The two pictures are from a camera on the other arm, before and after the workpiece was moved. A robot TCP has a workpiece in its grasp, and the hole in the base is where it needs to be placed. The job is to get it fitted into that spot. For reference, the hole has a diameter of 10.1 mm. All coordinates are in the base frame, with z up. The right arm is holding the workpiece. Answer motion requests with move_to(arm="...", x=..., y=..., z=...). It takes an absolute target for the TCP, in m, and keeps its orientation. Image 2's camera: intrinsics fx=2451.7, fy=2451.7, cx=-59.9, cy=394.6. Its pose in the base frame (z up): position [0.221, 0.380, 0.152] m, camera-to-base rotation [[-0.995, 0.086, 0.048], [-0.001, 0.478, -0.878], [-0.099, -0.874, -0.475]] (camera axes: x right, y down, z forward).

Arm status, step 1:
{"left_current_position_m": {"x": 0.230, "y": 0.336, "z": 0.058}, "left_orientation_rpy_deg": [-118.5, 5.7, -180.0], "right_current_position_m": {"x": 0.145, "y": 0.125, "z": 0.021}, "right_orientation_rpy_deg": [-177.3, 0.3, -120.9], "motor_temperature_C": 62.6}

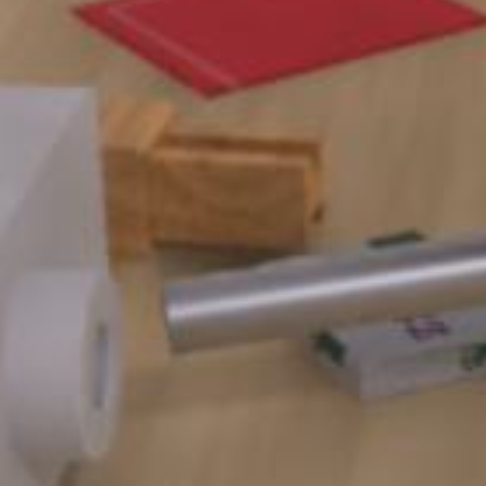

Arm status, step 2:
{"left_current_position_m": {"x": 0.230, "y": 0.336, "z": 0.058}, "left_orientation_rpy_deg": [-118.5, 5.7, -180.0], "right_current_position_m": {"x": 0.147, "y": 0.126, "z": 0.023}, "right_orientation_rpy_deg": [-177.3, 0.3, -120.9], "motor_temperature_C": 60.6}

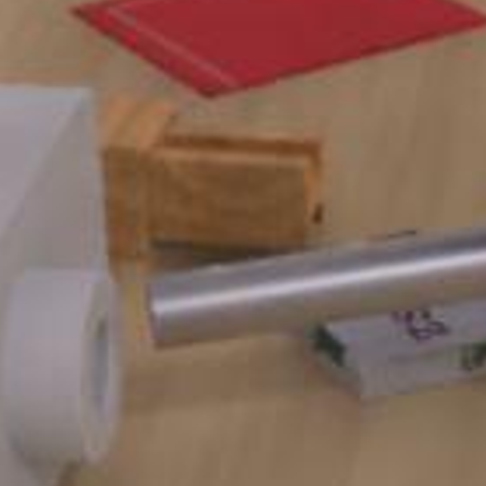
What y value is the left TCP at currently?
0.336 m
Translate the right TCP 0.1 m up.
move_to(arm="right", x=0.147, y=0.126, z=0.123)
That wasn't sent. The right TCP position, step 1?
{"x": 0.145, "y": 0.125, "z": 0.021}
